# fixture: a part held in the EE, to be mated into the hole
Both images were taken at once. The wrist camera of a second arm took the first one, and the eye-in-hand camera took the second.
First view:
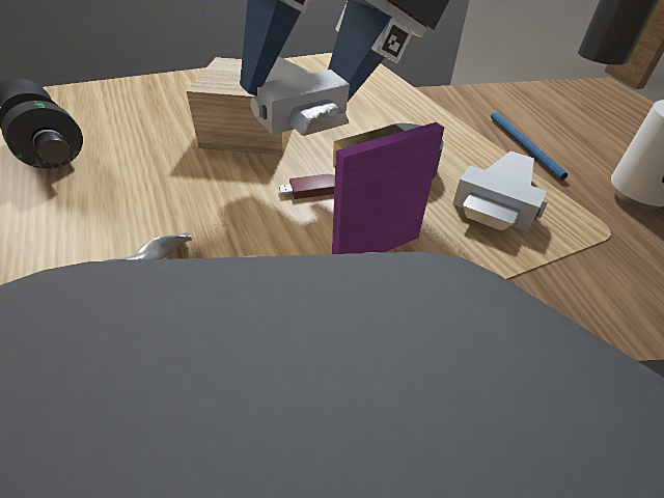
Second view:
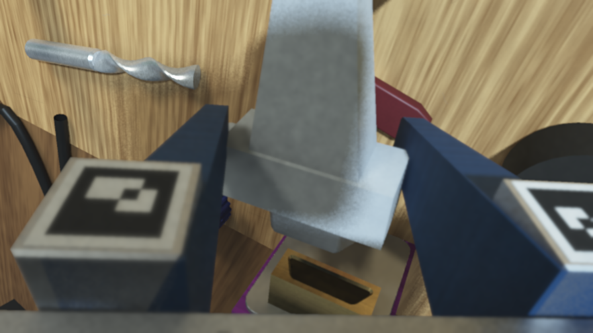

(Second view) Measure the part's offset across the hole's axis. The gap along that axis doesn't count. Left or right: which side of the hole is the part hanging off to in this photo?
left
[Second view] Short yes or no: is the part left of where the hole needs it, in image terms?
Yes
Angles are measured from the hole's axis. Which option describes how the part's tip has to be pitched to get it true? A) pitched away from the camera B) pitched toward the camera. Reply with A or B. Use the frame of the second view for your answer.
B
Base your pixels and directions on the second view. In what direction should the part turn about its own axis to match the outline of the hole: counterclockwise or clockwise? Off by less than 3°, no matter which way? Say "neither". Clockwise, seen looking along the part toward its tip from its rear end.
neither
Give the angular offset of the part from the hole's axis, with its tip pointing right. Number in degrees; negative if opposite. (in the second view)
4
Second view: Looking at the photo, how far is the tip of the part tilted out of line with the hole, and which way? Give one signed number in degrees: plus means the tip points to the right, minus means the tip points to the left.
4°
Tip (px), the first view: [327, 123]
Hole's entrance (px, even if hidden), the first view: [364, 144]
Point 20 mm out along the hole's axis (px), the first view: [341, 126]
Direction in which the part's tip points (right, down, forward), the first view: [0.56, 0.64, -0.52]
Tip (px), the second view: [308, 234]
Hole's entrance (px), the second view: [326, 280]
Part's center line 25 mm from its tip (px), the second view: [312, 169]
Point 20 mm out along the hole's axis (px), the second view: [336, 237]
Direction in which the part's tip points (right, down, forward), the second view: [-0.02, 0.76, 0.64]
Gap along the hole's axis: 20.3 mm
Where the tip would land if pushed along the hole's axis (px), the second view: [300, 278]
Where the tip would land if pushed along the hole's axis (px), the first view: [350, 142]
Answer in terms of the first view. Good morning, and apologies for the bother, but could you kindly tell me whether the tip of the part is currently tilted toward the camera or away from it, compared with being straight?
Away
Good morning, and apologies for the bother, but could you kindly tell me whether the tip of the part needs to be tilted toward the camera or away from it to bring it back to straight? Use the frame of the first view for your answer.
Toward
